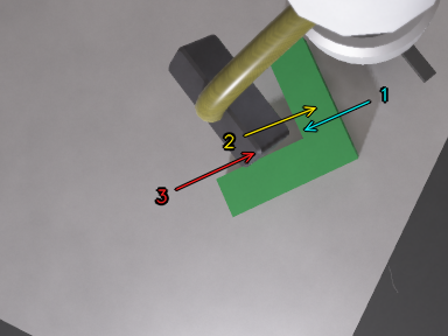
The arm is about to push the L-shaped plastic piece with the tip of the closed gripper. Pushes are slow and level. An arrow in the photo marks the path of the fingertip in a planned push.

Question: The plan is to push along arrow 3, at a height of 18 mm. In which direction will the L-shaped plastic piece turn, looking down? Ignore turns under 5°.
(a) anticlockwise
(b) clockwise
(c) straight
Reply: c
